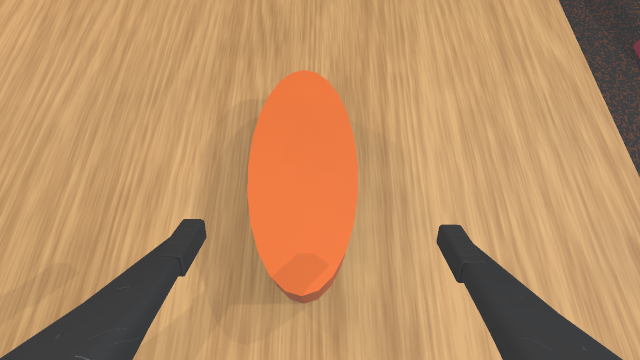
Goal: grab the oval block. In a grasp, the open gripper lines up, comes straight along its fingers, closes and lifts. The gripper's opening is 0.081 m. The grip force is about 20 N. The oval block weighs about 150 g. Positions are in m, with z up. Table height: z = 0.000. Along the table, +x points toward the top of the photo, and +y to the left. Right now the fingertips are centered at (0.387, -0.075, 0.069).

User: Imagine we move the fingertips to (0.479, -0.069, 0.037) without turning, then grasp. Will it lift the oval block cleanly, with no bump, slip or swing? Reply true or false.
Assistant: false
